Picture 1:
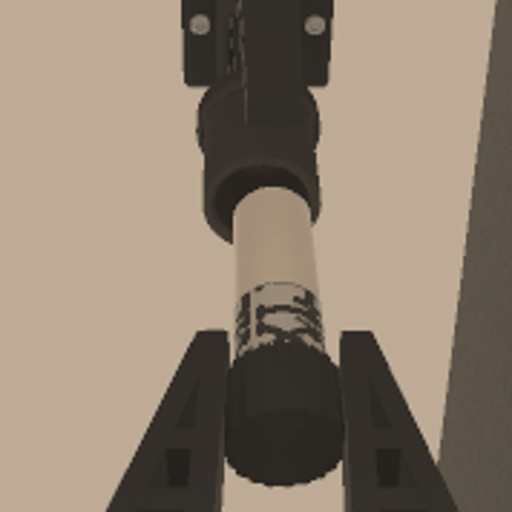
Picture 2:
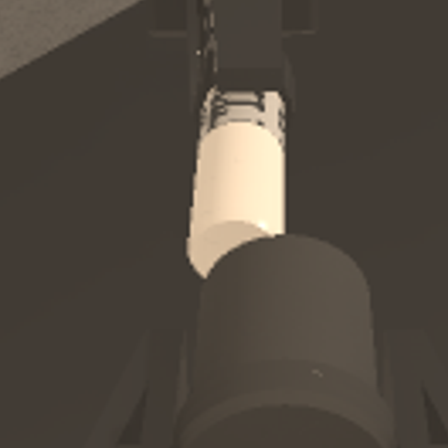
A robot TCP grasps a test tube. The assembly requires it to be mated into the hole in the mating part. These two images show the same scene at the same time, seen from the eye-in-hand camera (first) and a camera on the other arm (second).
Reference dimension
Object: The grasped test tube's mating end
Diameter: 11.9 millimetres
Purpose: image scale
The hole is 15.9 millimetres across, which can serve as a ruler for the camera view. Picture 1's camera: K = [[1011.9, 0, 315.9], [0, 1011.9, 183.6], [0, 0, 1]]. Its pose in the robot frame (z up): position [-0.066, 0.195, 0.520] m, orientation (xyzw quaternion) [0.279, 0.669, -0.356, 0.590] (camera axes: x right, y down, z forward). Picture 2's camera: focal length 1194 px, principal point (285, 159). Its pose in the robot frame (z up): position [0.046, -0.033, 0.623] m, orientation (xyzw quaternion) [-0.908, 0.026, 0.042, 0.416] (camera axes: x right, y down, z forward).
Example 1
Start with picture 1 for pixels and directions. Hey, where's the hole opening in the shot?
(262, 205)

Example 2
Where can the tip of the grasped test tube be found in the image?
(271, 214)

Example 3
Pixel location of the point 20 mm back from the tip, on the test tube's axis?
(277, 304)

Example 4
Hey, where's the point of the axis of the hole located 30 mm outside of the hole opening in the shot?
(268, 335)

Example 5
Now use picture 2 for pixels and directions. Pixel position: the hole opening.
(285, 301)

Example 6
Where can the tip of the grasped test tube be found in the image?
(235, 255)

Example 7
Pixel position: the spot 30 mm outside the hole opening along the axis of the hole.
(285, 159)

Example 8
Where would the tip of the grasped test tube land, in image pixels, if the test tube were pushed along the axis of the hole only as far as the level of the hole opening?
(232, 308)

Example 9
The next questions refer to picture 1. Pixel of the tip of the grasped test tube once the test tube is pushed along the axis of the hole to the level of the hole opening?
(269, 175)

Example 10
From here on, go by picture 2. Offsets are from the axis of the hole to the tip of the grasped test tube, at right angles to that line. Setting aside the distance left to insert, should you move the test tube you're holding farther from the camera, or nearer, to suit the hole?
Nearer

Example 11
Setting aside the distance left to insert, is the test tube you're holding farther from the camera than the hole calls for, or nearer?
Farther

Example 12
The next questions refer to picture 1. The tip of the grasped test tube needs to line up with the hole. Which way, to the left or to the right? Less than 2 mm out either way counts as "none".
none

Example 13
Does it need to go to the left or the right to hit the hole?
left
